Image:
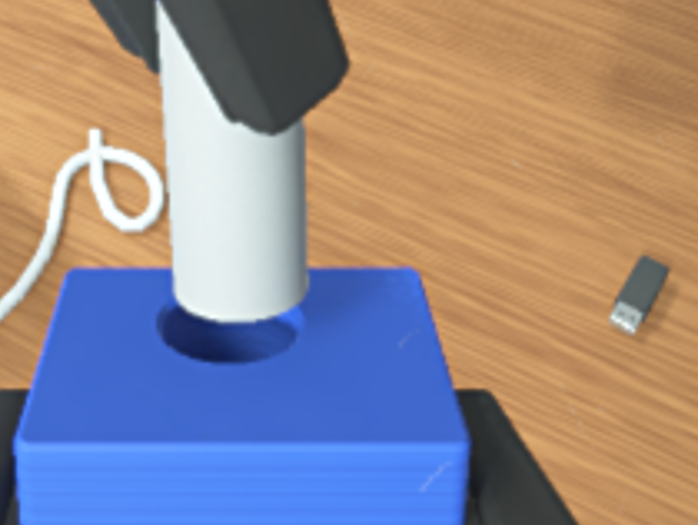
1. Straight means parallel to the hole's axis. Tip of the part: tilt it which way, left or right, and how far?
2° to the left

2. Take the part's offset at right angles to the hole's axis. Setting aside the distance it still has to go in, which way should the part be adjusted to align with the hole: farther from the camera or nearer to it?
Farther

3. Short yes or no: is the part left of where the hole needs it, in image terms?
No
